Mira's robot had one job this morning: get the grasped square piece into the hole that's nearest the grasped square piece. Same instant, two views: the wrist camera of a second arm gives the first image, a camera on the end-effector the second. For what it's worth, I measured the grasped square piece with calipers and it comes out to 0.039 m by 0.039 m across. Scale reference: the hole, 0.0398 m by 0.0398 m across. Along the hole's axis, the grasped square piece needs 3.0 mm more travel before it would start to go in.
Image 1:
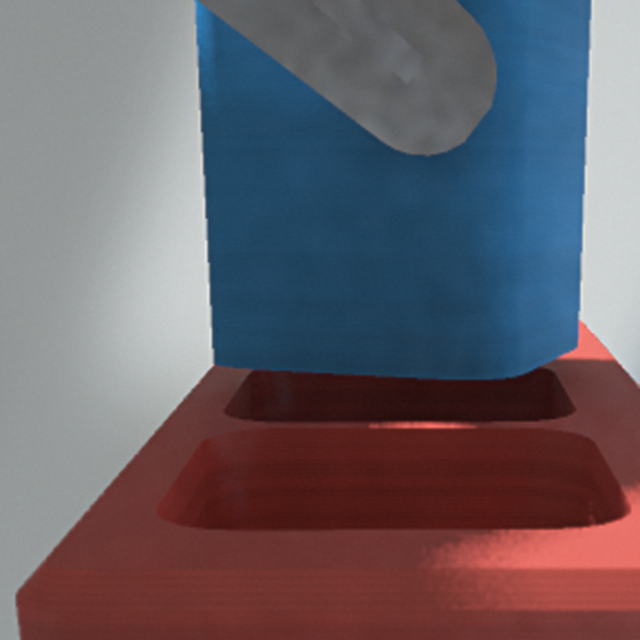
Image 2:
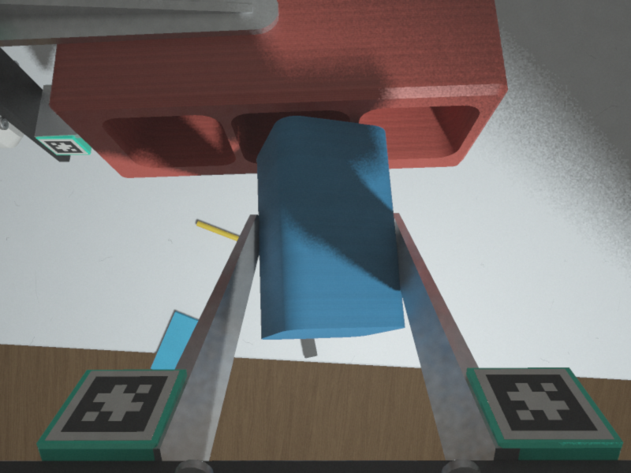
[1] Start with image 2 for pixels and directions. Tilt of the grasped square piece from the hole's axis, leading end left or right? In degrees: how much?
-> Left, 1°

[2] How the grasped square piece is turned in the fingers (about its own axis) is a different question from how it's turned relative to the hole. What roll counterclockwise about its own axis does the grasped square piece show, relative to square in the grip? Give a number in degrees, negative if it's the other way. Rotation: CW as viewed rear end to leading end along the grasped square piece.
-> -20

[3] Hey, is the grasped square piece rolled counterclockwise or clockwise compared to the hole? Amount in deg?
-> Clockwise, 20°

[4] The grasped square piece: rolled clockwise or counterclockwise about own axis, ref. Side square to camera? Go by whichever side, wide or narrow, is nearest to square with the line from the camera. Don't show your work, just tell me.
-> Clockwise

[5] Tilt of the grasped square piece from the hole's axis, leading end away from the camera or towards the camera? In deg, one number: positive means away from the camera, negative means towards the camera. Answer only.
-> 0

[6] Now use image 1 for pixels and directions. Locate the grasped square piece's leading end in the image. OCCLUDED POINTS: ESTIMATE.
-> (403, 353)

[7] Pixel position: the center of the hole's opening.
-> (401, 389)

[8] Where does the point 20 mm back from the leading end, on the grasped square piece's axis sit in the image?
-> (402, 187)

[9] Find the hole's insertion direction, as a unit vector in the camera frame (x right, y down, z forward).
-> [0.00, 0.93, 0.36]

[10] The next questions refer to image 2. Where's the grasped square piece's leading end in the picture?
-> (318, 147)

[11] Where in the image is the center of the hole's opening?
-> (293, 140)

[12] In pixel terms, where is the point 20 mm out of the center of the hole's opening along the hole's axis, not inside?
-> (294, 192)

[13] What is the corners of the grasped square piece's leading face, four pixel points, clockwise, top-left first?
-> (280, 113), (392, 127), (347, 172), (253, 164)

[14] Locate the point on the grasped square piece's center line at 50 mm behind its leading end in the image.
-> (326, 285)

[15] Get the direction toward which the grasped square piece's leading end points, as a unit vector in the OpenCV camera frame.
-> [-0.05, -0.96, 0.27]

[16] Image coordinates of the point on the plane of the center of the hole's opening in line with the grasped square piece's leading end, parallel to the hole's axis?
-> (318, 139)

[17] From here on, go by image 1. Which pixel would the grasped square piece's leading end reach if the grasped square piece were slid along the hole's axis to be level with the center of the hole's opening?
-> (403, 377)
